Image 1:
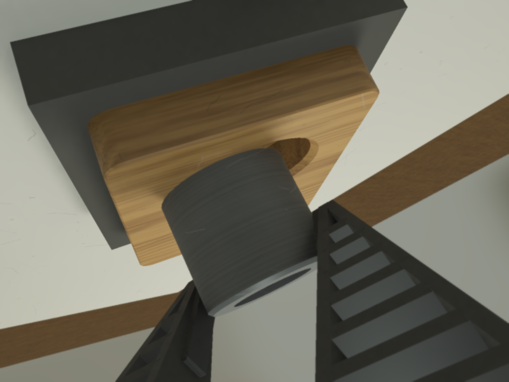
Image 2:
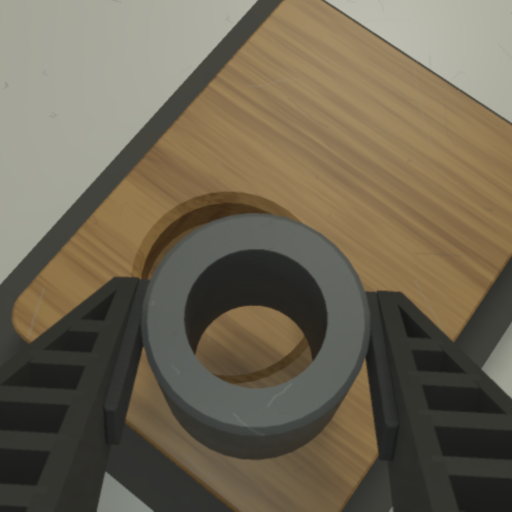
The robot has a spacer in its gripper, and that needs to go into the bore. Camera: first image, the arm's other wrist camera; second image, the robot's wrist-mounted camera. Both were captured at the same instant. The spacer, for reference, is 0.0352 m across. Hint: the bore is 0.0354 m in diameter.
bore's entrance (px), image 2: (229, 283)
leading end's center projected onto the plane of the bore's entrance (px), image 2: (252, 365)
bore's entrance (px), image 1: (258, 173)
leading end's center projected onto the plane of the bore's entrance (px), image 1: (218, 172)
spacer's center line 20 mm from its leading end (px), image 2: (254, 334)
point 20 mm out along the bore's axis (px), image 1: (284, 234)
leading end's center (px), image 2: (253, 362)
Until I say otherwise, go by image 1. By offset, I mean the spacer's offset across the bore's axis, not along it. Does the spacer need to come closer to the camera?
No.
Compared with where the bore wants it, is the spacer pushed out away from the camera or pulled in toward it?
Pulled in
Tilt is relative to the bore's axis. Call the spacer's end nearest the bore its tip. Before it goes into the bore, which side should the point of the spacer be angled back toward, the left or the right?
It should be angled back toward the right.
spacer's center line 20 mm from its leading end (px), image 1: (254, 249)
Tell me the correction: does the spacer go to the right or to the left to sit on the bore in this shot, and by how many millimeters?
To the right, 10.5 millimeters
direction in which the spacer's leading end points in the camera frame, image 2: [0.00, 0.40, 0.91]
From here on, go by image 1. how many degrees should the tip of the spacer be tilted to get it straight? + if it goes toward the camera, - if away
-2.1°
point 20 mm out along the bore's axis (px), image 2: (233, 254)
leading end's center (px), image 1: (222, 183)
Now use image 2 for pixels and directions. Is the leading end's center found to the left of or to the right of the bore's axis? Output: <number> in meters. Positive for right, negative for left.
0.0044
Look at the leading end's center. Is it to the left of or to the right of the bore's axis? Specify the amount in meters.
0.0044 m right
